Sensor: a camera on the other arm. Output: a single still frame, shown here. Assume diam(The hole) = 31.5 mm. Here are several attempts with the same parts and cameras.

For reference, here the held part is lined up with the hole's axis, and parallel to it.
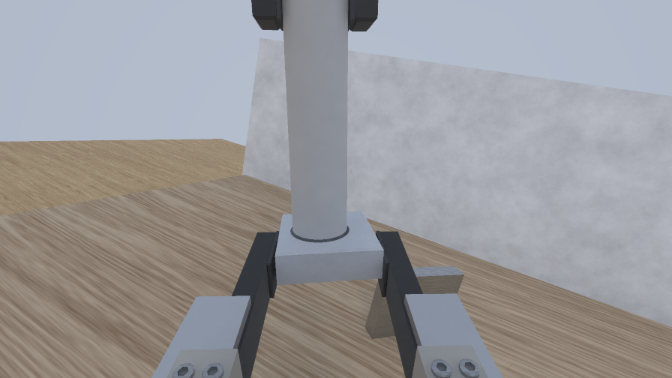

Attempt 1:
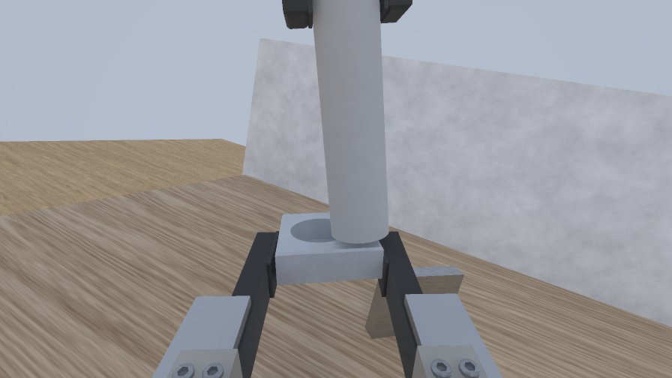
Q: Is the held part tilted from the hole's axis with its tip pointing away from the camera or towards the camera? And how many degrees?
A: towards, 2 degrees

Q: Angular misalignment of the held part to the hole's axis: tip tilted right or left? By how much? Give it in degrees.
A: right, 4 degrees

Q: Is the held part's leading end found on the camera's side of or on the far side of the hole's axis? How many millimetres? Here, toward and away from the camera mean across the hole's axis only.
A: camera's side, 8.9 mm
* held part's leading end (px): (360, 231)
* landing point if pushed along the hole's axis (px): (359, 236)
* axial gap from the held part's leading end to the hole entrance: 2.7 mm

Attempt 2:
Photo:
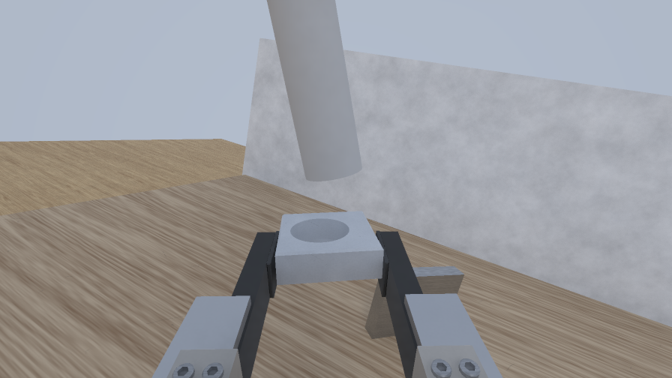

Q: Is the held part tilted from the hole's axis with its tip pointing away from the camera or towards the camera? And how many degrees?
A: 0 degrees

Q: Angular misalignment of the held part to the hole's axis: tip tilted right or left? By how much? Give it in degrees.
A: right, 10 degrees

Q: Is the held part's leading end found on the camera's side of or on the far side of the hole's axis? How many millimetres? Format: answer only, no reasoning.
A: camera's side, 1.7 mm
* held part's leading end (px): (333, 172)
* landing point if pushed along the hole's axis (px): (334, 230)
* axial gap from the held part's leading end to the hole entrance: 31.5 mm

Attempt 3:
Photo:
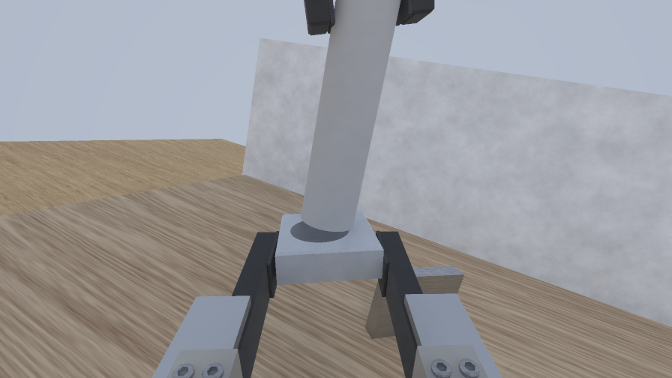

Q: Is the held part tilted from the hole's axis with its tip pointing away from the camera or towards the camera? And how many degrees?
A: 0 degrees

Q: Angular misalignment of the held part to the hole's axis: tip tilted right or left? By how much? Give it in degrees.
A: left, 11 degrees

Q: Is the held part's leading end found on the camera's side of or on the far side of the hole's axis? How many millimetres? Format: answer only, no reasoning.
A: far side, 3.0 mm
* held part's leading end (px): (327, 220)
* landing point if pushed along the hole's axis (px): (327, 227)
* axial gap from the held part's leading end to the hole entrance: 3.9 mm

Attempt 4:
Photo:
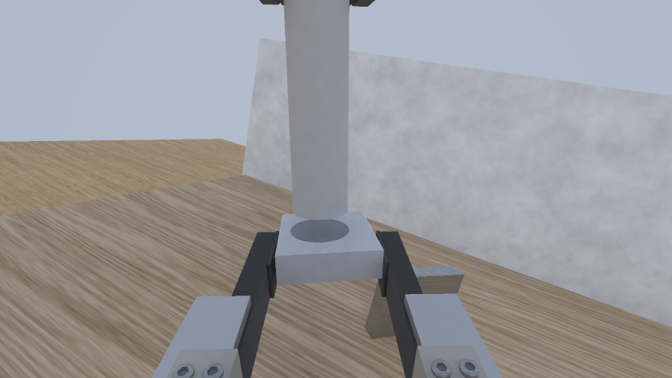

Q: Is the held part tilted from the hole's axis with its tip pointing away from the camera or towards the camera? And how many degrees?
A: 0 degrees

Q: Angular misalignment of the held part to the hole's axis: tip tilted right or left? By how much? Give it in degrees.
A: 0 degrees

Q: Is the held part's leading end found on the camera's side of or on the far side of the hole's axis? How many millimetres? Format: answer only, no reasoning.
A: far side, 0.9 mm
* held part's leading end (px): (320, 209)
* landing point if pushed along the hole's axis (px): (320, 228)
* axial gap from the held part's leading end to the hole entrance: 10.8 mm

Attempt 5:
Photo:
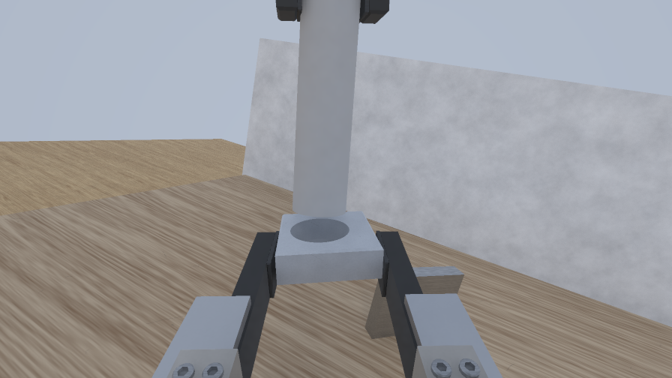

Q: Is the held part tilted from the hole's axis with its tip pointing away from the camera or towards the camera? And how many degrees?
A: towards, 7 degrees

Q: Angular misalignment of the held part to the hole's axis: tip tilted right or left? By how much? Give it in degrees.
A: left, 4 degrees

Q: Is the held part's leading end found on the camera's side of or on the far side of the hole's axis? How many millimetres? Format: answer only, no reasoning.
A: far side, 4.3 mm
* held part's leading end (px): (319, 210)
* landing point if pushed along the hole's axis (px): (319, 226)
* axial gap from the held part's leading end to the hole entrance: 9.3 mm

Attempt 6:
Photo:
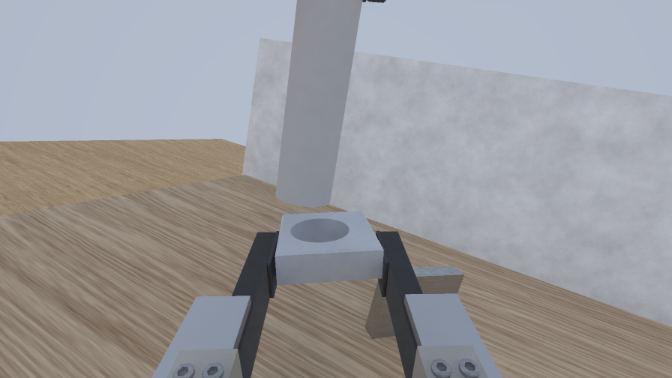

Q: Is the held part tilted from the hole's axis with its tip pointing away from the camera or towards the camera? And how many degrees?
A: 0 degrees

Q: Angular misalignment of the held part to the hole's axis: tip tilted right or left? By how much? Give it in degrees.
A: left, 9 degrees

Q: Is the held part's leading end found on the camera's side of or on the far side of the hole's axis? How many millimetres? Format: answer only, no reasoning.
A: far side, 2.7 mm
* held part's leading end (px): (303, 197)
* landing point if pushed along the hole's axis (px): (304, 228)
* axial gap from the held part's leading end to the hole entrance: 17.2 mm

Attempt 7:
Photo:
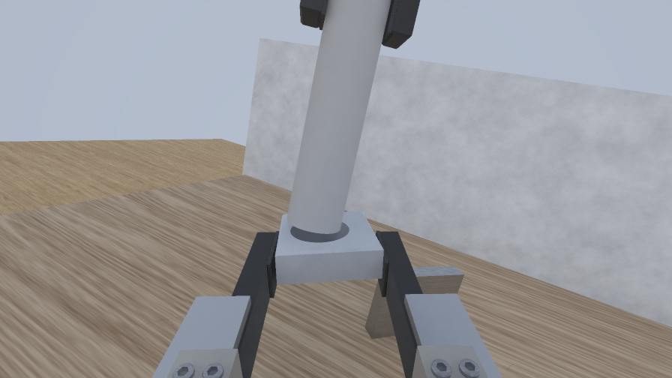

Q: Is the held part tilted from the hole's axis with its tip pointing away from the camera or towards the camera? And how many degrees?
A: towards, 5 degrees

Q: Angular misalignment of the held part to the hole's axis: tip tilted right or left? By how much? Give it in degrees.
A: left, 13 degrees

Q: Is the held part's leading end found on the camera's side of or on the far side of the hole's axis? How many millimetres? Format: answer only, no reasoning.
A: camera's side, 0.2 mm
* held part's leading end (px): (313, 223)
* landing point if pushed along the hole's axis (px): (313, 229)
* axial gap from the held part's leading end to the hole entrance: 3.5 mm
